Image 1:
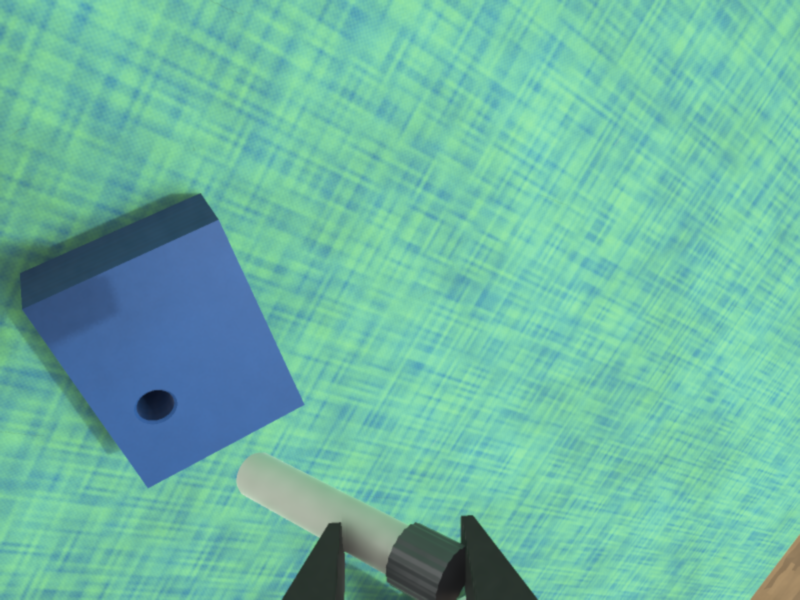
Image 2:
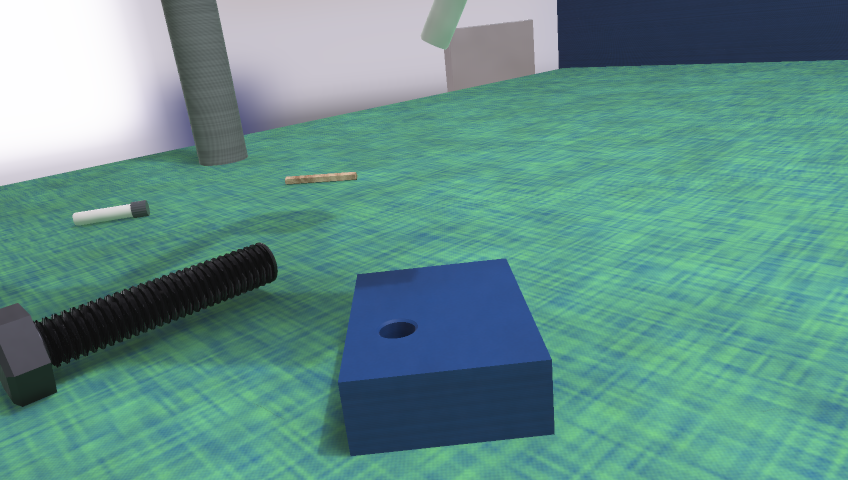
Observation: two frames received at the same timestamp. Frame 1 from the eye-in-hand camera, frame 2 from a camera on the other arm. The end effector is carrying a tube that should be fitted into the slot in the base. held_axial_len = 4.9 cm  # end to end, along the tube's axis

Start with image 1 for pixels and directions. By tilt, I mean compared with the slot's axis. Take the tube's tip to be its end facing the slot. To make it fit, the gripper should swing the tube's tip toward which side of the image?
Right

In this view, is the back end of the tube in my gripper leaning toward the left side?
No

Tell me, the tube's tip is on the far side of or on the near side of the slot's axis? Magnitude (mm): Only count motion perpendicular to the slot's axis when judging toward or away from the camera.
33.5 mm to the near side

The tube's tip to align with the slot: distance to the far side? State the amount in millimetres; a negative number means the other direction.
+33.5
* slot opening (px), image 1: [156, 406]
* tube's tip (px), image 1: [251, 472]
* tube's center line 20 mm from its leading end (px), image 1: [324, 510]
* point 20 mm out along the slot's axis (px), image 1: [167, 444]
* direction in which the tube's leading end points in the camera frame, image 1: [-0.81, -0.25, 0.53]
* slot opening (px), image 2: [397, 328]
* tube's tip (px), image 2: [433, 43]
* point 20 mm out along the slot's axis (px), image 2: [389, 268]
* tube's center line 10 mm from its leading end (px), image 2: [445, 12]
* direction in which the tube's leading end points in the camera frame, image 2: [-0.38, 0.84, 0.38]
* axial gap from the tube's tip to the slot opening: 81.8 mm
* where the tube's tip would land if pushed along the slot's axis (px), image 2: [455, 282]
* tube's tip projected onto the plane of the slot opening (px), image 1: [176, 300]

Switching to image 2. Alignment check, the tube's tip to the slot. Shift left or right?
left

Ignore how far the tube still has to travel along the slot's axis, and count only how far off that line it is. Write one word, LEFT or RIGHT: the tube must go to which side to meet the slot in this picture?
LEFT

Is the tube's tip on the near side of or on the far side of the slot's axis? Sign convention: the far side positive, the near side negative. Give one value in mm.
+30.7

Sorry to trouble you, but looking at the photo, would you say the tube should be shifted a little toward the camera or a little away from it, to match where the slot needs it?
toward
